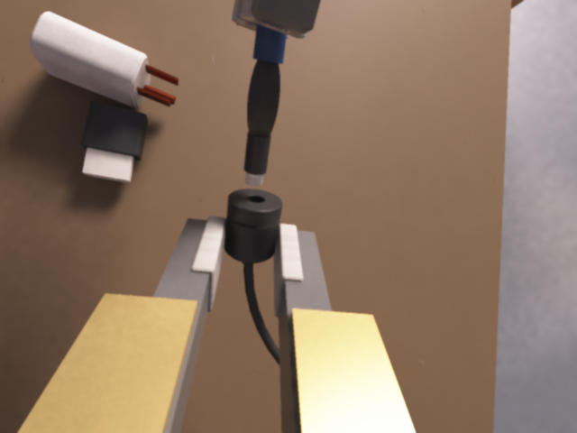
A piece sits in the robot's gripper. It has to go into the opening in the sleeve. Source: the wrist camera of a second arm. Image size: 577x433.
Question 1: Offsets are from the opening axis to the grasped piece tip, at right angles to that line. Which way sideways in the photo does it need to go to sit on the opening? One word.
right
